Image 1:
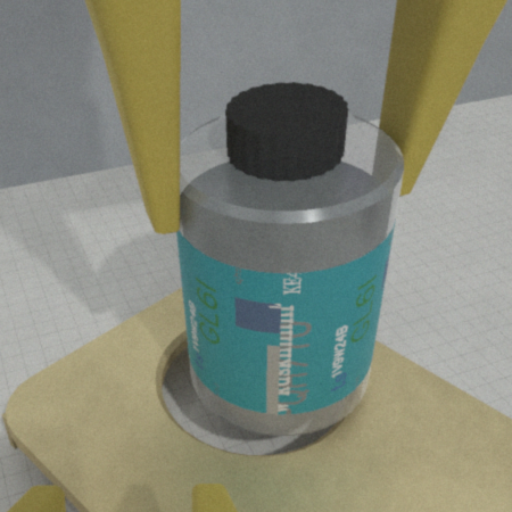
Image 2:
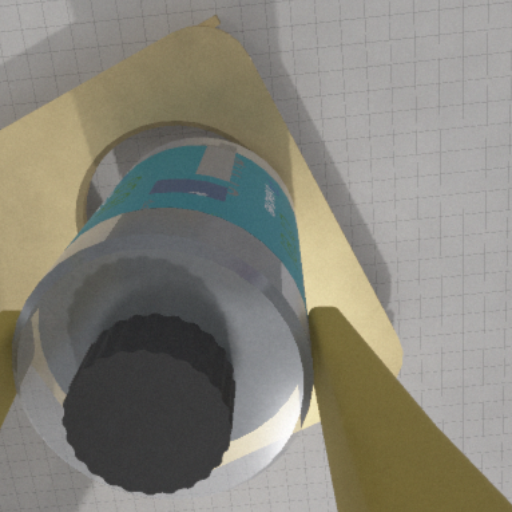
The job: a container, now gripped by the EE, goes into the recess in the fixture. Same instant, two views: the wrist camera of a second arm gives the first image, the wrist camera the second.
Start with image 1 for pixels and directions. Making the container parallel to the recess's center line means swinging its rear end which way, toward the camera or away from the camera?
away
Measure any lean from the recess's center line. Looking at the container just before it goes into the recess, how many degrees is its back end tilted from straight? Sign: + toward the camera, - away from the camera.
+2°
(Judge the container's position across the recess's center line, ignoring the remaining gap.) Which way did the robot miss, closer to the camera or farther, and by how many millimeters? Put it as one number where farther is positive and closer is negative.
+2.8 mm
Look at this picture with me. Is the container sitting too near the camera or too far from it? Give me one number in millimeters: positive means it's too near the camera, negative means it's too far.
-2.8 mm
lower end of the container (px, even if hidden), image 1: [278, 369]
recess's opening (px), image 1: [253, 376]
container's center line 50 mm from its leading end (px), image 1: [282, 250]
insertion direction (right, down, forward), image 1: [0.00, 0.75, 0.67]
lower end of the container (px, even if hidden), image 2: [204, 225]
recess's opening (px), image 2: [178, 221]
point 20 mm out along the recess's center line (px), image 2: [172, 246]
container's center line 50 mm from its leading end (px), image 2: [182, 301]
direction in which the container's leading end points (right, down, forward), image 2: [0.06, -0.28, 0.96]
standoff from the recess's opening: 2.0 mm
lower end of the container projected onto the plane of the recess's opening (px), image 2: [204, 223]
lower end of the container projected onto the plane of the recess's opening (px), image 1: [277, 373]
